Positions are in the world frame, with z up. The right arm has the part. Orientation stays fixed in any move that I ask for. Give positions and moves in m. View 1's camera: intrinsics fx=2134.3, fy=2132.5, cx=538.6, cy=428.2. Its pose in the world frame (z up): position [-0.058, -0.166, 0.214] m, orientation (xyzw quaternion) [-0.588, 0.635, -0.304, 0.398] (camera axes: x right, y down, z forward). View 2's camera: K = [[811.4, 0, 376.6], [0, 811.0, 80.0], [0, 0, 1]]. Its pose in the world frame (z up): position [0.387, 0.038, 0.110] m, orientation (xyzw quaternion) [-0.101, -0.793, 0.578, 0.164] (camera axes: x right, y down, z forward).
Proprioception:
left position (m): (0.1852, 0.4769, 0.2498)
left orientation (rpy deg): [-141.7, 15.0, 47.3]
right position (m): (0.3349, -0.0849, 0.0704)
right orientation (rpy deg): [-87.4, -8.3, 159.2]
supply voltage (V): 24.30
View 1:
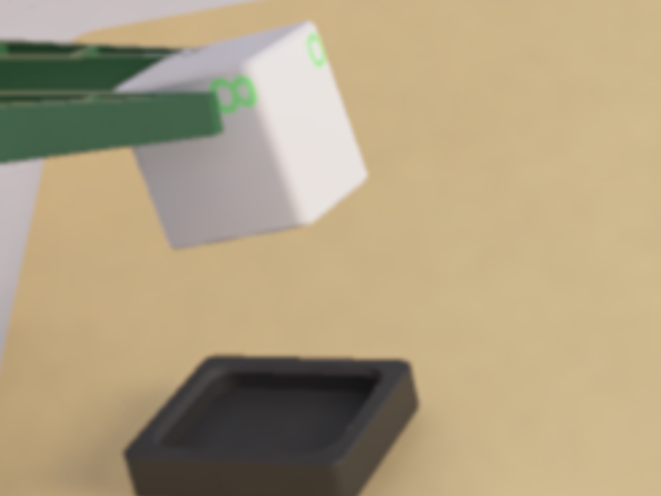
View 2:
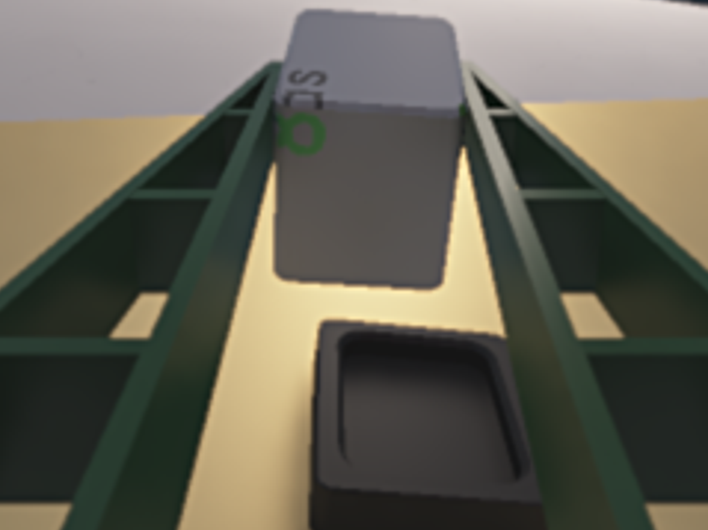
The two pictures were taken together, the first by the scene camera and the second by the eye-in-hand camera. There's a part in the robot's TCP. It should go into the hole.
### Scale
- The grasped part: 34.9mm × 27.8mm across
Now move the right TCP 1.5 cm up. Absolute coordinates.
(0.3349, -0.0849, 0.0854)
